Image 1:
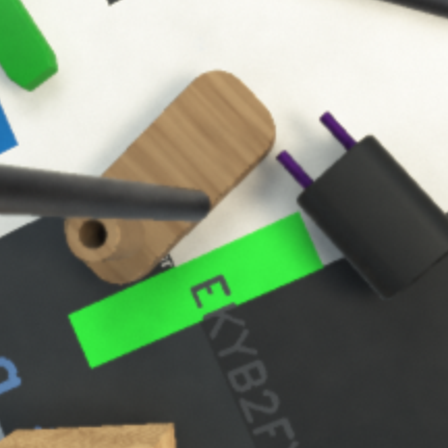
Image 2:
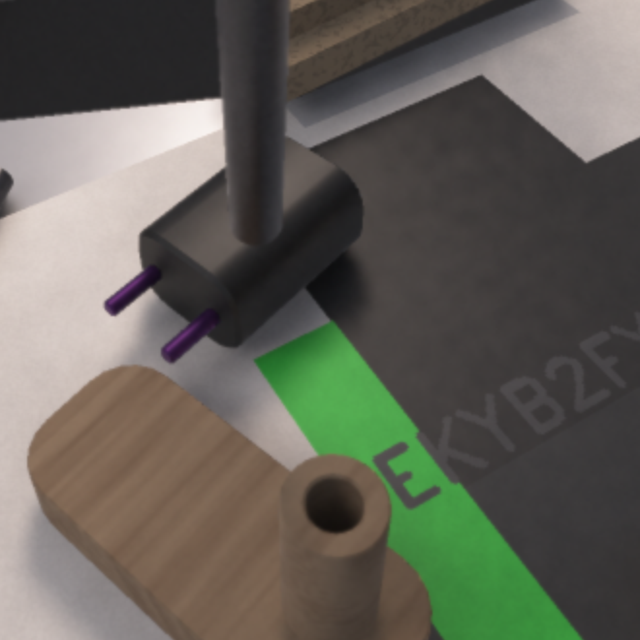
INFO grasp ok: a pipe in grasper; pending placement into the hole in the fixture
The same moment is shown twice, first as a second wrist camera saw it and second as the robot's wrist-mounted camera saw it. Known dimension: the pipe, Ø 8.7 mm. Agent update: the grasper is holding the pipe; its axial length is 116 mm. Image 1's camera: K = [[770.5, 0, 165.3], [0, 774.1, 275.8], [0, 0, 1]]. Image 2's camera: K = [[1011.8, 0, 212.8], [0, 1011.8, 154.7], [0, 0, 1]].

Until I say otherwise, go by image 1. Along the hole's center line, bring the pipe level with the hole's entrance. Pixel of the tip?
(209, 208)
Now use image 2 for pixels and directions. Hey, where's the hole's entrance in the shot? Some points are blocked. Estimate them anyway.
(334, 503)
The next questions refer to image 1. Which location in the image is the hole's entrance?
(92, 234)
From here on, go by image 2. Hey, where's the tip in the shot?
(255, 221)
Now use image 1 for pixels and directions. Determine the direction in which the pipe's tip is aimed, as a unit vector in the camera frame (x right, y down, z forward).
[0.43, -0.05, 0.90]
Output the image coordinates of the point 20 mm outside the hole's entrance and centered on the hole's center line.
(71, 234)
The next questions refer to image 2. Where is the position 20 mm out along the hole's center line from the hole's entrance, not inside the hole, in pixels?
(338, 435)
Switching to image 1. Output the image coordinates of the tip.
(195, 205)
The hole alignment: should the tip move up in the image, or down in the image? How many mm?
down, 7.9 mm
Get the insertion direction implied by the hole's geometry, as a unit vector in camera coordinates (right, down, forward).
[0.20, -0.06, 0.98]
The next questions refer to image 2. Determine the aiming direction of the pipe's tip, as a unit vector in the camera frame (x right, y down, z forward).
[0.04, 0.53, 0.85]
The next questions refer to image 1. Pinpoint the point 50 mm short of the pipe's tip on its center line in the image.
(103, 197)
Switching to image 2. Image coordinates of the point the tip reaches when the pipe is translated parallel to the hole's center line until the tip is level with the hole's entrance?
(259, 314)
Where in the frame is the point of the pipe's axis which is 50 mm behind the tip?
(253, 23)
